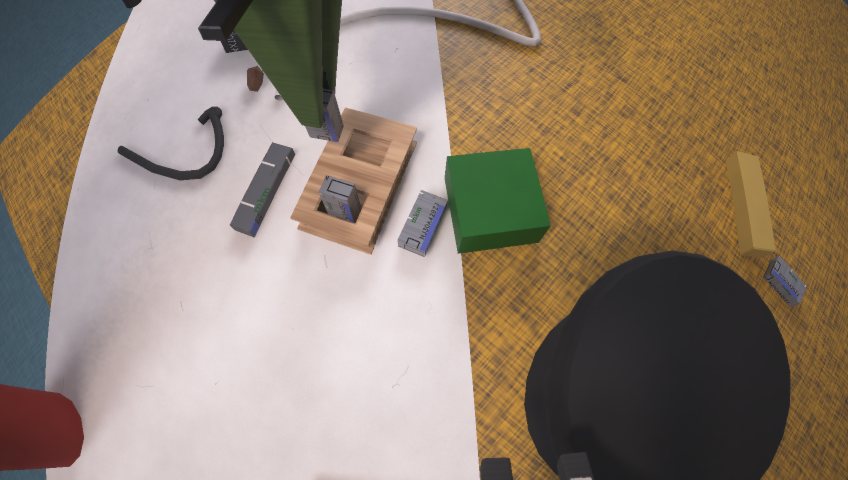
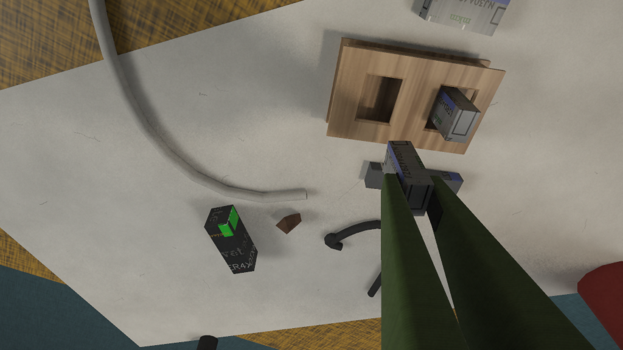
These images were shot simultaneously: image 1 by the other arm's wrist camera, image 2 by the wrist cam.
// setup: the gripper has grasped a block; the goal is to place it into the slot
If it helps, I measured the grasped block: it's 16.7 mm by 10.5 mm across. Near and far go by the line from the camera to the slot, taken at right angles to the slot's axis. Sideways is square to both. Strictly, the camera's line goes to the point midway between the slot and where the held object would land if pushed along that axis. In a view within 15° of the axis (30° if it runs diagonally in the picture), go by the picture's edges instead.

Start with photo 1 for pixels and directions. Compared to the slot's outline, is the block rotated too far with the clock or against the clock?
against

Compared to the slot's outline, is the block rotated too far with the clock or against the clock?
against

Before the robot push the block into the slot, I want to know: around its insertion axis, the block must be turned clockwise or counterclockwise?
Clockwise

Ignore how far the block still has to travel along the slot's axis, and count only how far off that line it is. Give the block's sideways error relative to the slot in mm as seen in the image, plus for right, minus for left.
-20 mm

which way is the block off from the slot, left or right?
left

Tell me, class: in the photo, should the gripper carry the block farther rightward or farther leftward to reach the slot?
It should carry it farther rightward.
